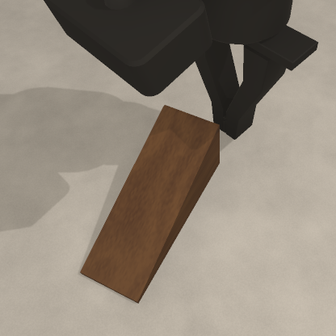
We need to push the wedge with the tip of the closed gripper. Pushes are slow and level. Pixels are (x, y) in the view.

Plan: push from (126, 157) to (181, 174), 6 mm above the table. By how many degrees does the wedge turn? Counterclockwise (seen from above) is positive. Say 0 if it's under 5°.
-32
